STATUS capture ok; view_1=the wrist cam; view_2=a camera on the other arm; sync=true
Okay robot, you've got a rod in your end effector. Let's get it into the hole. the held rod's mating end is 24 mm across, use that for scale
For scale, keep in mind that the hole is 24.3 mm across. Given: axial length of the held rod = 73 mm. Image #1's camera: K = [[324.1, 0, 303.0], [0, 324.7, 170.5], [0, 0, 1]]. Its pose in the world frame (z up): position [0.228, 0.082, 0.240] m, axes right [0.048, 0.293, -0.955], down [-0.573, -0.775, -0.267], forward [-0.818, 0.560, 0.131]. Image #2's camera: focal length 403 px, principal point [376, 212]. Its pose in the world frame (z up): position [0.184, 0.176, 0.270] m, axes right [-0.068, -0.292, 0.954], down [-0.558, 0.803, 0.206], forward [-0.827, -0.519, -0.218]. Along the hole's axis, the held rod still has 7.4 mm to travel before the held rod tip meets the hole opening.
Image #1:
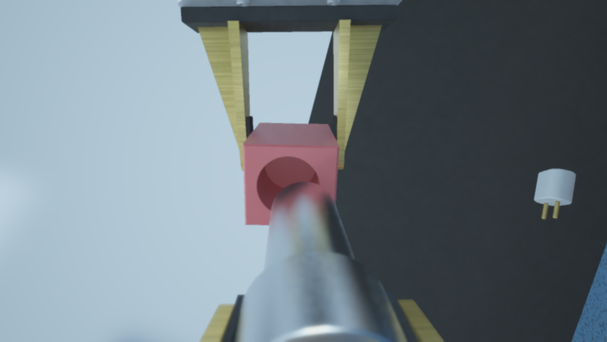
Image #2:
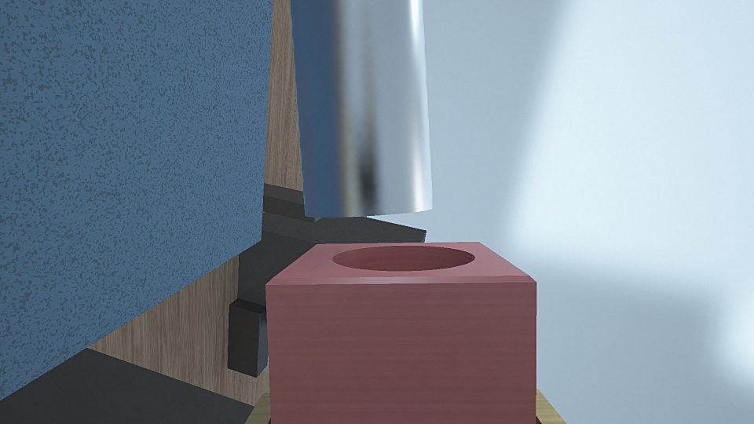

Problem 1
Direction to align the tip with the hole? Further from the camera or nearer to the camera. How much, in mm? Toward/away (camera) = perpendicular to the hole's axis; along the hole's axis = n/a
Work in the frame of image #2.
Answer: Nearer, 7.3 mm
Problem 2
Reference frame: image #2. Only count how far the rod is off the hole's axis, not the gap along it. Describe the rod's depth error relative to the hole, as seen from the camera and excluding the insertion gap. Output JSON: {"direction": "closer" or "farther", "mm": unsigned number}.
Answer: {"direction": "farther", "mm": 7.3}
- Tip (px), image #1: [303, 212]
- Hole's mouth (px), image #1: [288, 187]
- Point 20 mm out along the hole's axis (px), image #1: [285, 208]
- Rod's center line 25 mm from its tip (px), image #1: [307, 247]
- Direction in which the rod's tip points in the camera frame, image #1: [-0.05, -0.29, 0.95]
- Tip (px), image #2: [369, 211]
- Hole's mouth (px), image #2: [402, 256]
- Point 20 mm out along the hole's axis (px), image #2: [400, 138]
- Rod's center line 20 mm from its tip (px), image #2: [362, 104]
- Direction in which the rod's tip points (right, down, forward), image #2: [0.06, 1.00, 0.07]
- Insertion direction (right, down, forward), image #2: [0.02, 1.00, 0.07]
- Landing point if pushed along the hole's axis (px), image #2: [370, 250]
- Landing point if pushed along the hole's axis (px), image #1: [303, 204]
